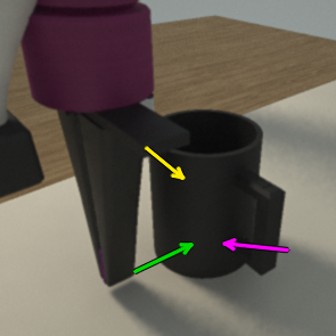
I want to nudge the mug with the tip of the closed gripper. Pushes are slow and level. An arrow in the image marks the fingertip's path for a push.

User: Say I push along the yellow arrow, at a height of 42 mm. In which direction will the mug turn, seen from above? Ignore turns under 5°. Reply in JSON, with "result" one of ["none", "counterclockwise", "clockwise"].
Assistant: {"result": "none"}
